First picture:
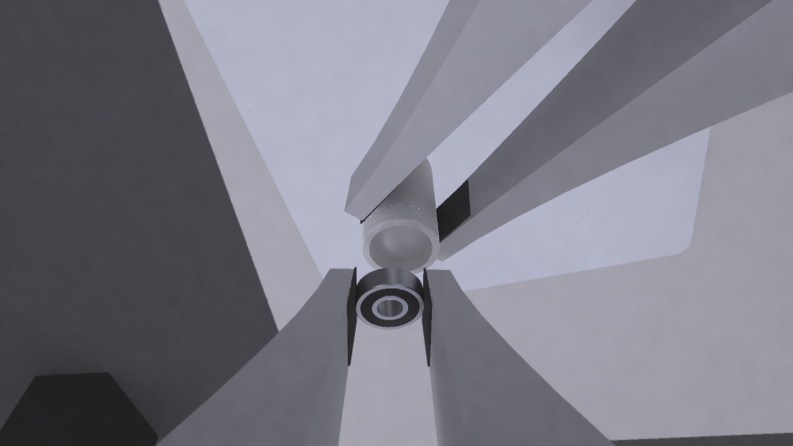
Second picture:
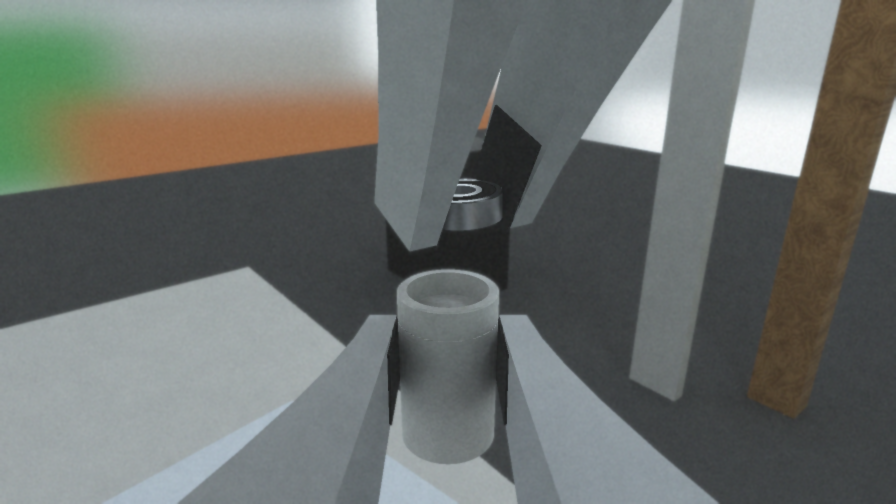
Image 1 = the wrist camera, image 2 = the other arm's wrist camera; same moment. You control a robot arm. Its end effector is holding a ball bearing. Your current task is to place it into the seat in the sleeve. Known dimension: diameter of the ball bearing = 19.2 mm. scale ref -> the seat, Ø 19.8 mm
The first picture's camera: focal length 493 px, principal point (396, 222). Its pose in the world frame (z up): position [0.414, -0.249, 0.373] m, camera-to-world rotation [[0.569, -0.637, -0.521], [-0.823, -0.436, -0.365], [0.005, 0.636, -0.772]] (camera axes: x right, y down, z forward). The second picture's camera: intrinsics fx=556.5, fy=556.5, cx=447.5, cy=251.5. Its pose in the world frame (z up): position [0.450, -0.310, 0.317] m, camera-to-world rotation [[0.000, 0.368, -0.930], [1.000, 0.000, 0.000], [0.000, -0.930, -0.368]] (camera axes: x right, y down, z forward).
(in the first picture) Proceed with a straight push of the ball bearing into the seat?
No. Tilt the ball bearing's tail end 2° left, pivoting on its leading end. Shift the ball bearing 3 mm right. Then guide it straight in.
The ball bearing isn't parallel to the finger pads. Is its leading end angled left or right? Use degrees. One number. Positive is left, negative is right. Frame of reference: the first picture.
2
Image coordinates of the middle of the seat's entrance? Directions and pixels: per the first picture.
(400, 249)
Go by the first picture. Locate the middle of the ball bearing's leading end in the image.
(389, 291)
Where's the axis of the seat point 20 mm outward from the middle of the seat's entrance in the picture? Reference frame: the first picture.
(401, 298)
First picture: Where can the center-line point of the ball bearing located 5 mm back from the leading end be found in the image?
(389, 305)
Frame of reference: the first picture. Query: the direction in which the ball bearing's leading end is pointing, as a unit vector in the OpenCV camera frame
[-0.04, -0.64, 0.76]
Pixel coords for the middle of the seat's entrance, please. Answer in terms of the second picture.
(447, 288)
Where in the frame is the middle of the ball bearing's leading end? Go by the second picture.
(460, 215)
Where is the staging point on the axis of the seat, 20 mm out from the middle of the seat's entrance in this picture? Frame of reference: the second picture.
(447, 208)
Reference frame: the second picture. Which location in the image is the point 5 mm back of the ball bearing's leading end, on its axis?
(460, 195)
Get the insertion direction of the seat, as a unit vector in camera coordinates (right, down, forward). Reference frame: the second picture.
[0.00, 0.93, 0.36]
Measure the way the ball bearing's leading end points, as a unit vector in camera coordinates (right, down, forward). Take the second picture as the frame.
[0.04, 0.92, 0.38]
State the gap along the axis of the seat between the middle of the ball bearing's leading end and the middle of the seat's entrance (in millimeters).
18 mm
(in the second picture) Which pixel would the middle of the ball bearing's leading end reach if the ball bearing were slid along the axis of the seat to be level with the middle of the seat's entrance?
(460, 285)
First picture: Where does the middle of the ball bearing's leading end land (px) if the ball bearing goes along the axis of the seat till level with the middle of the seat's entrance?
(389, 249)
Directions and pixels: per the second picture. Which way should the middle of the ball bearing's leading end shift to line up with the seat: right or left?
left
